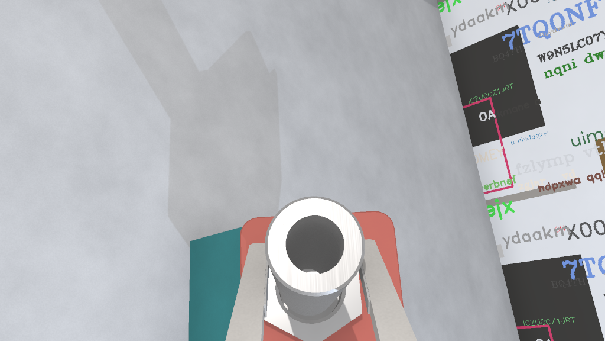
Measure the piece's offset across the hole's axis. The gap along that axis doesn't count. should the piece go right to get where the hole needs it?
yes
